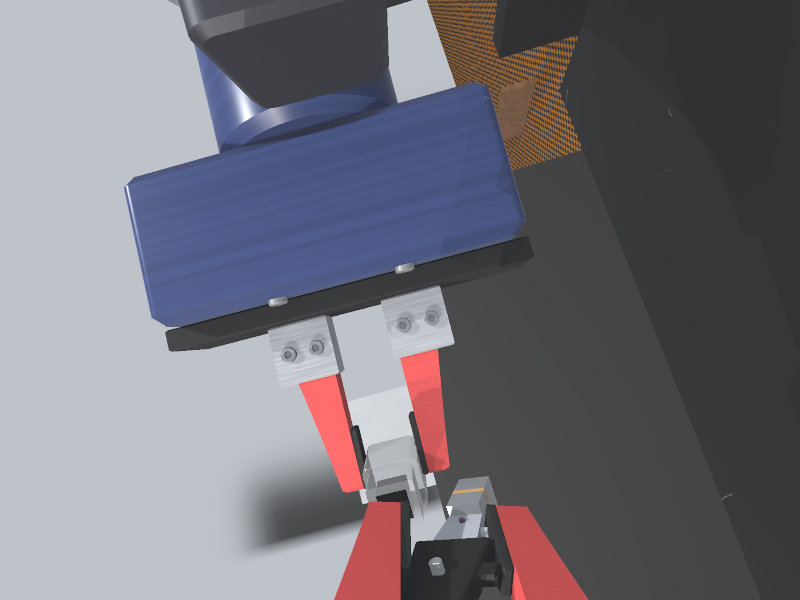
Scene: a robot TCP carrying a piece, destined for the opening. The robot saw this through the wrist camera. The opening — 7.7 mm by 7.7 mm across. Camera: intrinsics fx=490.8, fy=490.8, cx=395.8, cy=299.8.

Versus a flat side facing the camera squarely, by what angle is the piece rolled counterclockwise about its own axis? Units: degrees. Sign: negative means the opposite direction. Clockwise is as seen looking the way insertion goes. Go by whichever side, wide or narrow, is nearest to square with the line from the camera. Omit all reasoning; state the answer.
35

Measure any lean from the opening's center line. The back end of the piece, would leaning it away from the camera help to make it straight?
No

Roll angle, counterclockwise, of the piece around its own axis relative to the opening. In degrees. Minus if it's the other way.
3

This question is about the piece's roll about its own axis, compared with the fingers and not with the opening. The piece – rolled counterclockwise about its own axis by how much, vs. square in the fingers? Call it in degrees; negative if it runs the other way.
21

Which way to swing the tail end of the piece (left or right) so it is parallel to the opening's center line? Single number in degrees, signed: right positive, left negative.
20

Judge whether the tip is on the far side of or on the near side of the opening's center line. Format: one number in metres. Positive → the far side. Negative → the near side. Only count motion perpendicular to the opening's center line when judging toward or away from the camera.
-0.009

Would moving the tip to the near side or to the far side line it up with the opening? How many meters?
far side, 0.009 m
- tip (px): (478, 491)
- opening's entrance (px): (394, 507)
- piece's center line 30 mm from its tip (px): (439, 591)
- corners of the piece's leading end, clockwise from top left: (459, 478), (489, 475), (498, 504), (468, 507)
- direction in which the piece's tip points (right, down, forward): [0.36, -0.18, 0.91]
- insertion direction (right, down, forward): [0.02, -0.12, 0.99]
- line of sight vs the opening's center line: 30 degrees
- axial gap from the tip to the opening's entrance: 0.012 m
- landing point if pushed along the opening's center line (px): (471, 465)
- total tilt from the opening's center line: 20 degrees
